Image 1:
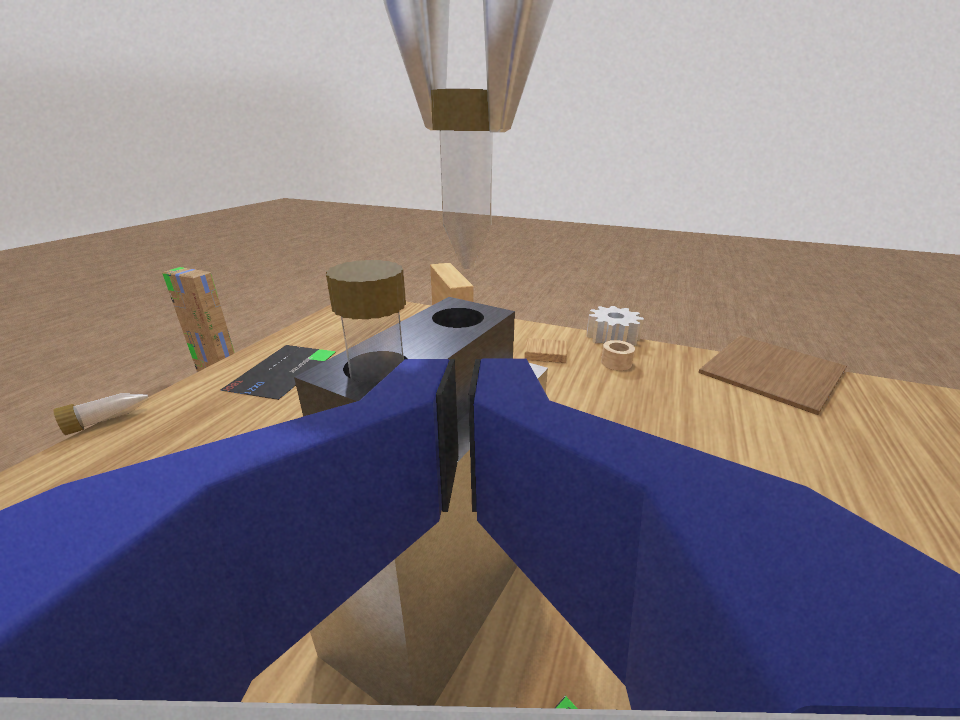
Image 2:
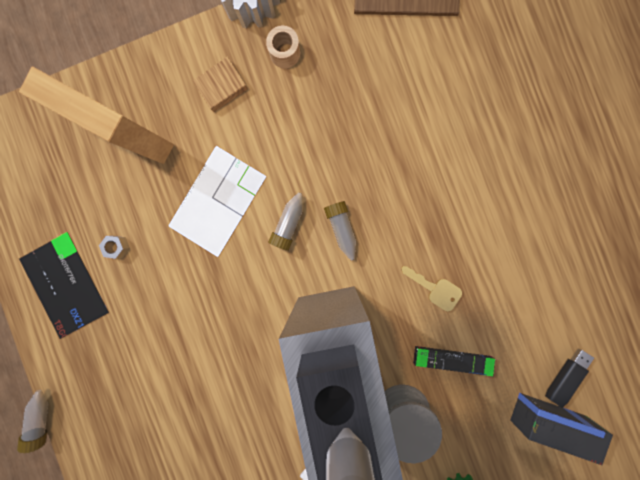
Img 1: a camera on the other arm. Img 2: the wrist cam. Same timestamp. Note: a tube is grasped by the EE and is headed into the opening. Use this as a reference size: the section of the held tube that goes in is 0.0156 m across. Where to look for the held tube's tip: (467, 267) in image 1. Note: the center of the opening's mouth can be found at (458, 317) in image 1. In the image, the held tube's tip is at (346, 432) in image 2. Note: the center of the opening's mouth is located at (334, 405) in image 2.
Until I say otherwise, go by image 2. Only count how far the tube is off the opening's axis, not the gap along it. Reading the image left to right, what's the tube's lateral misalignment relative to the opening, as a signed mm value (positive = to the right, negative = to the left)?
+4.6 mm

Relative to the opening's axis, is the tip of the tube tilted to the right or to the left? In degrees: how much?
0°

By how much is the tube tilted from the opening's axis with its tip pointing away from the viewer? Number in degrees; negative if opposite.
0
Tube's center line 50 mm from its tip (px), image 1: (465, 93)
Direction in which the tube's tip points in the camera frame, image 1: [-0.01, 0.87, 0.49]
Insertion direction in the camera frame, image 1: [-0.01, 0.87, 0.49]
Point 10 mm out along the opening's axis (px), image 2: (334, 419)
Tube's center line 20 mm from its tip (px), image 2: (349, 472)
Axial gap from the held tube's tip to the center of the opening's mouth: 19.3 mm
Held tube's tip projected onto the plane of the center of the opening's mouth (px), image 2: (344, 404)
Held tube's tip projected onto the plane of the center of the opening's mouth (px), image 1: (468, 320)
